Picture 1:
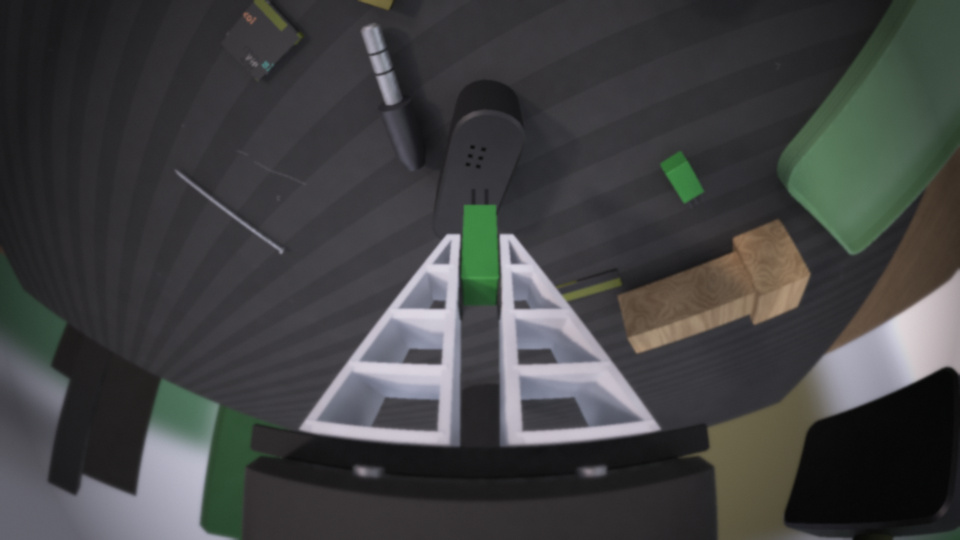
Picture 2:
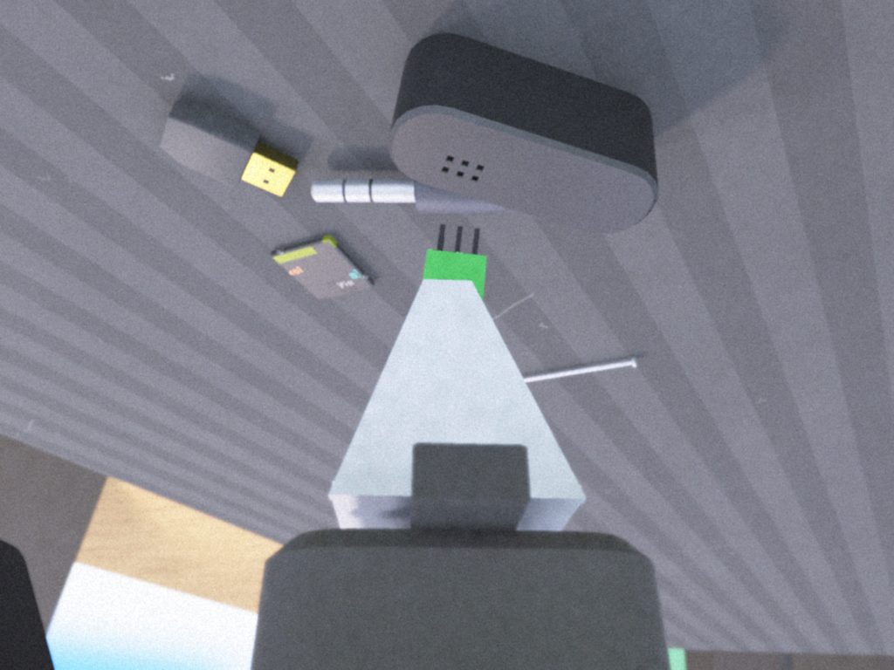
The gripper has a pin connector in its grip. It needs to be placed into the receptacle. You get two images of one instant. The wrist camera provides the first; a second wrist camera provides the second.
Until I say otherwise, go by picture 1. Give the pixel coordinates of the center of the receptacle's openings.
[475, 157]
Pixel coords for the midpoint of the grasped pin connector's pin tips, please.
[479, 200]
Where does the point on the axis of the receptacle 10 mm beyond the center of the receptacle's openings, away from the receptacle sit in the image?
[475, 176]
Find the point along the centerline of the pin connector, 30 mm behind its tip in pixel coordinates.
[479, 288]
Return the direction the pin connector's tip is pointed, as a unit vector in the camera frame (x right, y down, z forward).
[0.00, -0.80, 0.60]
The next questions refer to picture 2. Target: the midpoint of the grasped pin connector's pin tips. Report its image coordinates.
[459, 233]
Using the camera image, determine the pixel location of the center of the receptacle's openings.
[462, 169]
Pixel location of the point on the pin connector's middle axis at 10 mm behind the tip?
[454, 272]
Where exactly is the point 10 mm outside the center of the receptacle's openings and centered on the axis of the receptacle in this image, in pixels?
[458, 202]
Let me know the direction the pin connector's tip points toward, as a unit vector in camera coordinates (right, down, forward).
[0.10, -0.84, 0.53]
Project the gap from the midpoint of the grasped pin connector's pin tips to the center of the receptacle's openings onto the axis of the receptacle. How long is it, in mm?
19.7 mm
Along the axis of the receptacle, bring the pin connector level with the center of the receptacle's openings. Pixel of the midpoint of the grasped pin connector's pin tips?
[467, 165]
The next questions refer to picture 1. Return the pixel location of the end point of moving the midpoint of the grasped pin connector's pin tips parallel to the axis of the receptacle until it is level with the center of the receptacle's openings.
[479, 159]
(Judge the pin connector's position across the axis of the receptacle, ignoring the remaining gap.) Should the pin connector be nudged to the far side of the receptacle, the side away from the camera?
No
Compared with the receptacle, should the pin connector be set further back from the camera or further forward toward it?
Further forward
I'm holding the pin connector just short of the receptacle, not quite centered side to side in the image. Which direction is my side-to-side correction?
Leftward.
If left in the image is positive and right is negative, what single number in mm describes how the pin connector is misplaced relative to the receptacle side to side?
-1.4 mm
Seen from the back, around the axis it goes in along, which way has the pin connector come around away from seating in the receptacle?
Counterclockwise
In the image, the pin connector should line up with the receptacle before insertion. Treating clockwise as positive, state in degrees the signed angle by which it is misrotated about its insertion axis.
-14°
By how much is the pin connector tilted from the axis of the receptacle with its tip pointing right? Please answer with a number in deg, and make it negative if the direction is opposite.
0
